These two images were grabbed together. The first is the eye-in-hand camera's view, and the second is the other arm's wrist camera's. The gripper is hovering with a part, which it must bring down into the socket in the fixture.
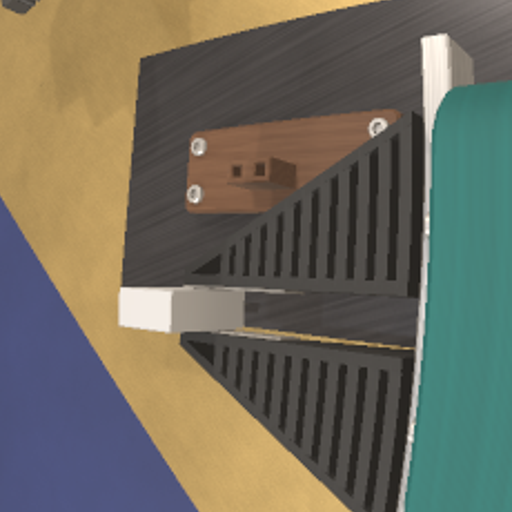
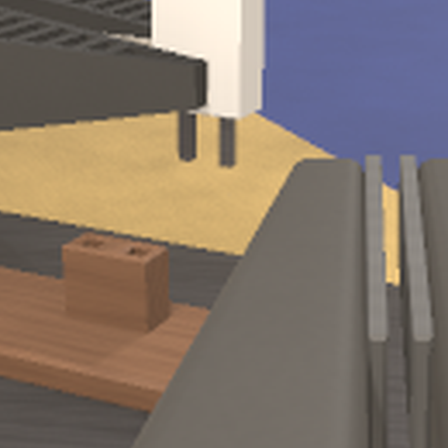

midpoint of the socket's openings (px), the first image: [247, 170]
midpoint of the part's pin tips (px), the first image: [242, 306]
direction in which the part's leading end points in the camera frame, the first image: [0.75, 0.02, 0.66]
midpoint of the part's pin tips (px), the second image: [207, 162]
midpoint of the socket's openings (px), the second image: [114, 245]
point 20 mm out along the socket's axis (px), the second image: [108, 119]
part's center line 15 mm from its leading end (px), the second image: [207, 79]
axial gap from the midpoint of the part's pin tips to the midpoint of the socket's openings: 2.3 mm
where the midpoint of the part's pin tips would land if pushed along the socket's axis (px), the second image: [207, 174]
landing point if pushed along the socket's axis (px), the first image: [248, 306]

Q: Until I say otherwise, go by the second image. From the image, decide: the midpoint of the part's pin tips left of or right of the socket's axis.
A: right

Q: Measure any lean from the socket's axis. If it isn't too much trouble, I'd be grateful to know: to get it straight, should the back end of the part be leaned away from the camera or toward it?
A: Toward

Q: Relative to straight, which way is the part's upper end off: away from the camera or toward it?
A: Its upper end is off away from the camera.

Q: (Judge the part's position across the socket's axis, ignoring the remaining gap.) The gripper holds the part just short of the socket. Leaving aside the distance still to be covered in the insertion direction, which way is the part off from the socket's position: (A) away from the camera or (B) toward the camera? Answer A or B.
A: A

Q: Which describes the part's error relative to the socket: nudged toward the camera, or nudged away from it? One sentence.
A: It's nudged away from the camera.

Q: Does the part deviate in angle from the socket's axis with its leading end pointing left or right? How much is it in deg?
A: left, 1°

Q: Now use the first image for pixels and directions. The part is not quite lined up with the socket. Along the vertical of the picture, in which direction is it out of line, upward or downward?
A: Downward

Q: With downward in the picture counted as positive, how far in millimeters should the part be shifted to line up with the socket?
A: -35.4 mm
